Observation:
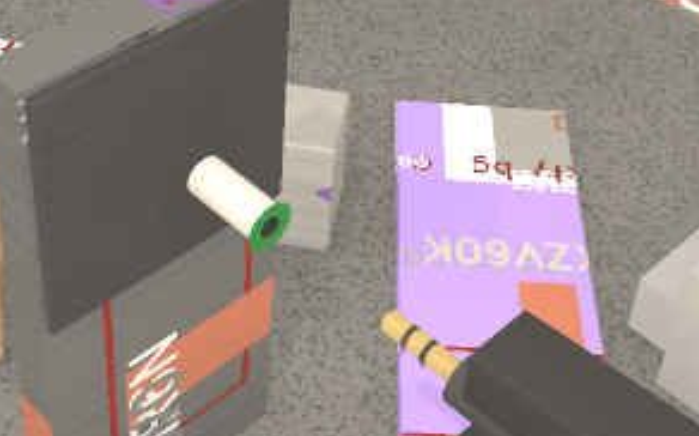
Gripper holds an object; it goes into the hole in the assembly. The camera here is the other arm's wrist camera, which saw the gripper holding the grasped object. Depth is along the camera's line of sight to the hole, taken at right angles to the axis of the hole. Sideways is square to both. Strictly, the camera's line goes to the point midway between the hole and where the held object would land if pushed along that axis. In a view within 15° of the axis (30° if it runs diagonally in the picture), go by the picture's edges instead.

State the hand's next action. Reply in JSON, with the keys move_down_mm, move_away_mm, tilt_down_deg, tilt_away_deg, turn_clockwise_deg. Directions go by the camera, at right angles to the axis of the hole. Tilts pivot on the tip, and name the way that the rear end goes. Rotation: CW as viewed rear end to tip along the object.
{"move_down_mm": 0.1, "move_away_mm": 0.1, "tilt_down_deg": 0, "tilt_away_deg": 0, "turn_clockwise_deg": 0}
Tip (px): (387, 318)
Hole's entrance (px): (270, 226)
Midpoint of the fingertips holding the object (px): (486, 395)
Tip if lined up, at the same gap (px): (386, 318)
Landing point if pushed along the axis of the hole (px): (270, 226)
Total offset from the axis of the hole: 0 mm
